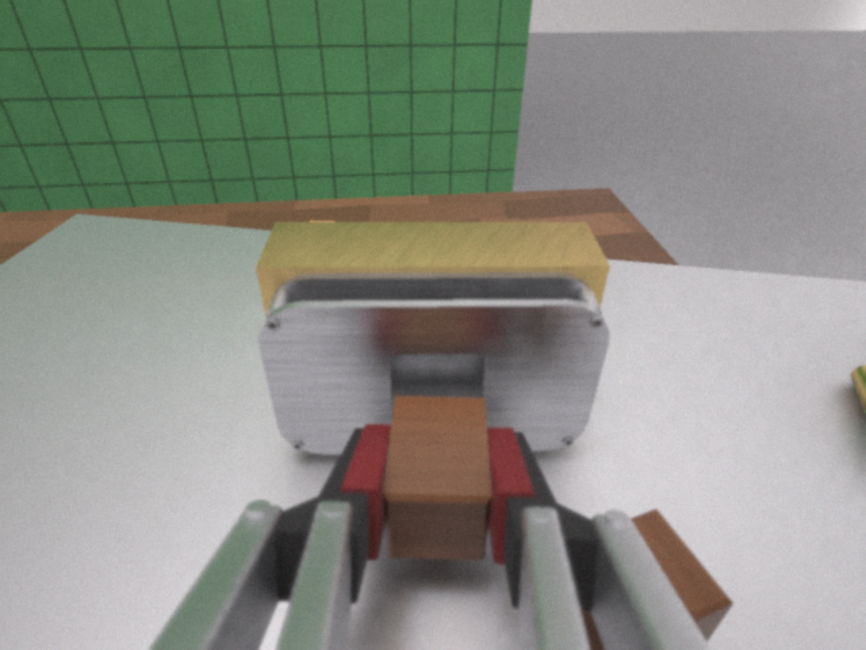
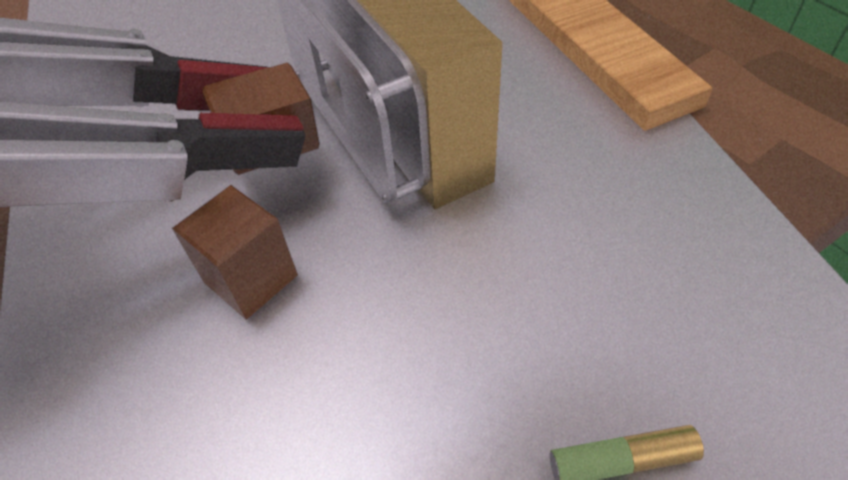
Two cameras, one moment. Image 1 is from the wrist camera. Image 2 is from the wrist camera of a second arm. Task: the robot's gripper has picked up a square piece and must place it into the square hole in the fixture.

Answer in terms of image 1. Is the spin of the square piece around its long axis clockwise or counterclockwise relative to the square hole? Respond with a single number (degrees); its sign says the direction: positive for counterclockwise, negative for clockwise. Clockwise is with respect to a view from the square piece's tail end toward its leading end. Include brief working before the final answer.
Across its leading end, its midline runs from [400, 424] to [477, 426]
Matched to the square hole, that would run from [400, 424] to [477, 426]
So it's rolled about 0°
Answer: 0

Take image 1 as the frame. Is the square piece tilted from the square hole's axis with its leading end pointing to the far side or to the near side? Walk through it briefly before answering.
If it were straight, the square piece would be seen about 48° from end-on
It's seen about 45° from end-on
Its tail end leans 48 - 45 = 3° to the near side, so its leading end points to the far side
Answer: Far side

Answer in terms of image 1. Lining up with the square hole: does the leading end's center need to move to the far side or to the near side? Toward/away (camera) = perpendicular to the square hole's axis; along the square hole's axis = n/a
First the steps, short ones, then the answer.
Image 1: leading end at [439, 425], square hole at [437, 389]
Image 2: leading end at [306, 104], square hole at [329, 87]
Let g be the gap along the axis, d the offset away from image 1's camera, and s the offset to the right in image 1
s ≈ 0.0 mm
In image 1 it looks 10.8 mm out along the axis: 0.7 g + 0.72 d = 10.8
In image 2 it looks 11.6 mm out along the axis: 0.98 g + 0.13 d - 0.18 s = 11.6
Solving: g = 11.3 mm, d = 4.0 mm
Answer: Near side

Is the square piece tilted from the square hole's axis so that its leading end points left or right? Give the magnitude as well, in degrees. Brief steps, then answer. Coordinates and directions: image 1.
Leading end at [439, 425]
30 mm back along its center line: [437, 510]
If it were straight, that would be at [443, 513]
The difference has a component of 6.1 px left
At about 3.88 px/mm, that's 6.1 / 3.88 = 1.6 mm
Its tail end leans asin(1.6 / 30) = 3° that way, so its leading end points right
Answer: Right, 3 degrees
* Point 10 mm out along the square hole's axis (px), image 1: [438, 413]
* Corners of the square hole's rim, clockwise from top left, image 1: [388, 354], [487, 353], [481, 421], [392, 422]
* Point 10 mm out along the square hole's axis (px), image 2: [306, 95]
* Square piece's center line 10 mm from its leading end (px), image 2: [282, 112]
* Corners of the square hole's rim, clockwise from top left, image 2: [308, 37], [338, 76], [349, 134], [321, 95]
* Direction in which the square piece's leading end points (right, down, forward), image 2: [0.90, -0.35, 0.26]
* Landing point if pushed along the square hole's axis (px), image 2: [331, 95]
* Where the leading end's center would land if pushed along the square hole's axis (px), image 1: [437, 399]

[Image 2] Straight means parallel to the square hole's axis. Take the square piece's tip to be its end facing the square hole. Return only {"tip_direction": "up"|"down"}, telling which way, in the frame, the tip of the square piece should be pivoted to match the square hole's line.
{"tip_direction": "up"}

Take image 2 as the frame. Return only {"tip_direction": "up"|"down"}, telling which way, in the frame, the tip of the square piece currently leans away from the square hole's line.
{"tip_direction": "down"}

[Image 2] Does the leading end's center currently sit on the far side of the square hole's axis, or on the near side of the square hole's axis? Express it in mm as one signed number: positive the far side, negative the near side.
2.4

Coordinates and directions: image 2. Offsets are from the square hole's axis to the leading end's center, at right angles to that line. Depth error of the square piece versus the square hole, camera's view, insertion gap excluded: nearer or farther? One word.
farther
